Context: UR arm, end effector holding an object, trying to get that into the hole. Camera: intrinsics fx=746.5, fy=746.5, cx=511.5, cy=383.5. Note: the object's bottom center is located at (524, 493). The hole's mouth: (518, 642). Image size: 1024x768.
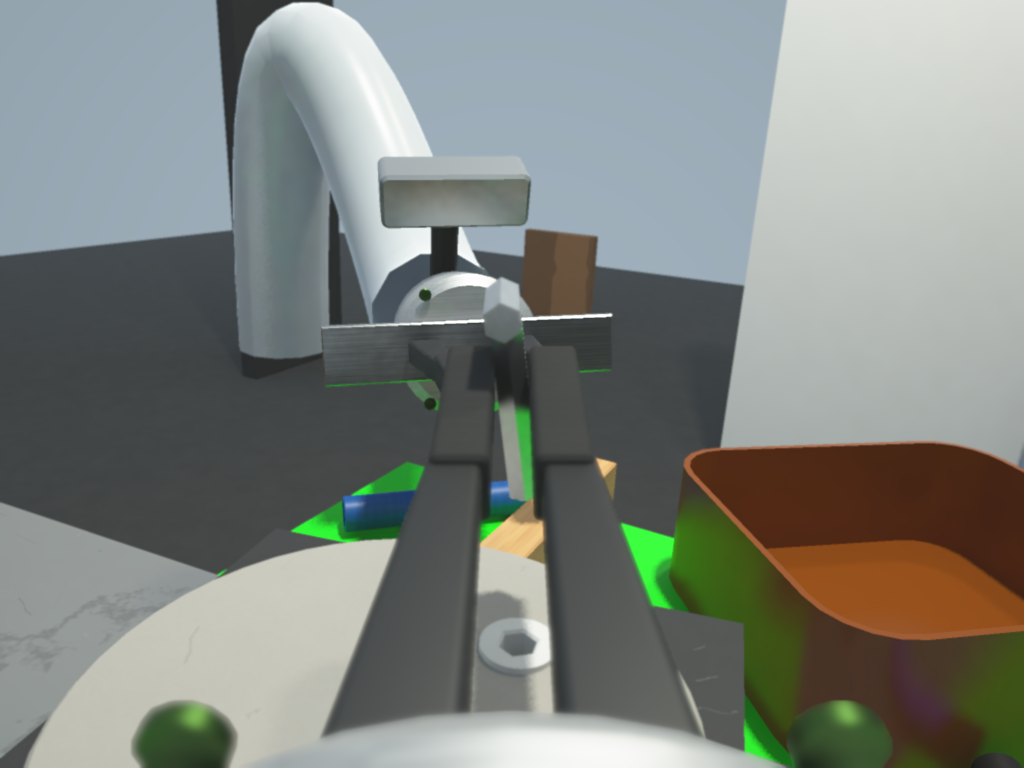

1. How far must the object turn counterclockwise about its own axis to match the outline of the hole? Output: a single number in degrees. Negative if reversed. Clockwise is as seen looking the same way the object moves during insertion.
-16
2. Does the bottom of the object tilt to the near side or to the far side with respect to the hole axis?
far side
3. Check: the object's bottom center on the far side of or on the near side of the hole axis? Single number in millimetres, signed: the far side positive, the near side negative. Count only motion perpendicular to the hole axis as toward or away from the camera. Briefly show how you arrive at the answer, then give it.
Bottom at (524, 493), hole at (518, 642)
Gap along the axis ≈ 19.6 mm
Pushed straight in, it lands at (519, 590)
Its miss has a component of 51.0 px to the far side
Scale that way ≈ 3.55 px/mm
Offset = 51.0 / 3.55 = 14.4 mm
So: 14.4
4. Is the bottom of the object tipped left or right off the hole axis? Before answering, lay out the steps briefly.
Bottom at (524, 493)
30 mm back along its center line: (506, 328)
If it were straight, that would be at (534, 325)
The difference has a component of 28.2 px left
At about 6.28 px/mm, that's 28.2 / 6.28 = 4.5 mm
Its rear end leans asin(4.5 / 30) = 9° that way, so its bottom points right
So: right
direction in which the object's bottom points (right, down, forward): [0.11, 0.92, 0.37]
